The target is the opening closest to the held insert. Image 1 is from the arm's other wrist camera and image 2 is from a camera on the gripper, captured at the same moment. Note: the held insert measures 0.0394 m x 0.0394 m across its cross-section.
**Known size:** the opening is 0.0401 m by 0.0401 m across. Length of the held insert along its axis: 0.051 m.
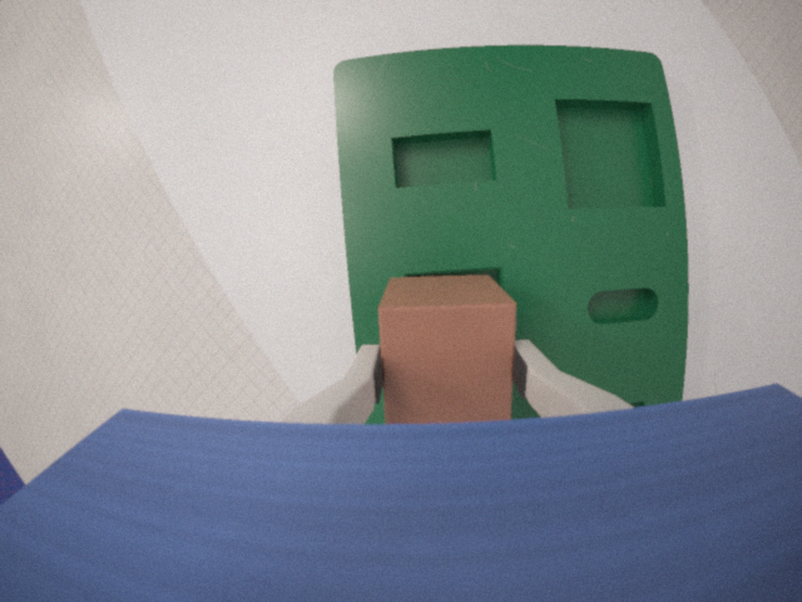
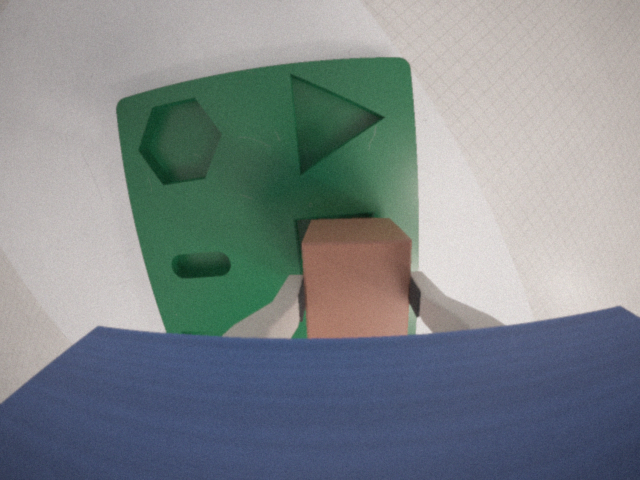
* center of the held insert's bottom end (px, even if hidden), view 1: (440, 323)
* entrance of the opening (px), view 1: (456, 319)
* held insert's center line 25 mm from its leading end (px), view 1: (443, 342)
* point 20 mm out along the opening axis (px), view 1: (458, 328)
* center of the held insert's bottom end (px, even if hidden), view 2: (351, 256)
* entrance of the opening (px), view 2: (337, 253)
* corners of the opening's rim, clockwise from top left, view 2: (295, 220), (372, 213), (375, 283), (303, 290)
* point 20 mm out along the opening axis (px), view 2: (339, 268)
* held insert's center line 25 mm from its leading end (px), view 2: (354, 271)
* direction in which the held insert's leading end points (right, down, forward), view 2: [0.04, -0.22, 0.97]
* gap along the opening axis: 6.3 mm
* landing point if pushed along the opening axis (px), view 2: (350, 251)
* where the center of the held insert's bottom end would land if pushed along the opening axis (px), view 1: (440, 320)

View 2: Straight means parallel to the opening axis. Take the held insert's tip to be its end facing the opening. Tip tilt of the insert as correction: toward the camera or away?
As correction, the tip should be tilted 6.1° toward the camera.

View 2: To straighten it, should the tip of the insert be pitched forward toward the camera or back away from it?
The tip should be pitched forward toward the camera.

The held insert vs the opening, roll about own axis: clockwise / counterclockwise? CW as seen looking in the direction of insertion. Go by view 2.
clockwise

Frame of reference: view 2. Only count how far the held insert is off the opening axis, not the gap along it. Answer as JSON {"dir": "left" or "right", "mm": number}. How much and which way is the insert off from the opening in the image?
{"dir": "right", "mm": 7.0}

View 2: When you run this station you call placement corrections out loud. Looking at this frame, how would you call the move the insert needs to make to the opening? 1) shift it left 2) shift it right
1

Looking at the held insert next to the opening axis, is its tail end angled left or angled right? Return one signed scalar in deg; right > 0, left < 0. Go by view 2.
-2.0

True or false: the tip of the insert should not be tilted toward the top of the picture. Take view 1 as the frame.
True

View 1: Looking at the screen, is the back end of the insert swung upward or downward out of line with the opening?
downward

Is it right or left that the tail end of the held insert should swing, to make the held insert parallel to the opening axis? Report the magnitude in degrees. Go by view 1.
3.3° left

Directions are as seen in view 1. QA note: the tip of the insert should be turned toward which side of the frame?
Right
